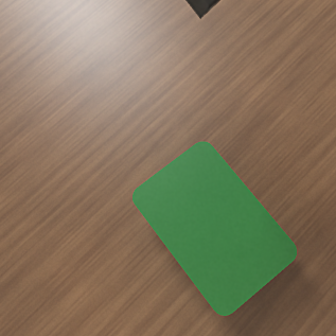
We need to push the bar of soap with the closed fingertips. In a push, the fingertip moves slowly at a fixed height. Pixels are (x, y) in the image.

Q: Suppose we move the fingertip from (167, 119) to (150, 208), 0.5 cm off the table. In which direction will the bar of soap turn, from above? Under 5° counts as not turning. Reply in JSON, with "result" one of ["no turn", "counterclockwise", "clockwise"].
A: {"result": "counterclockwise"}
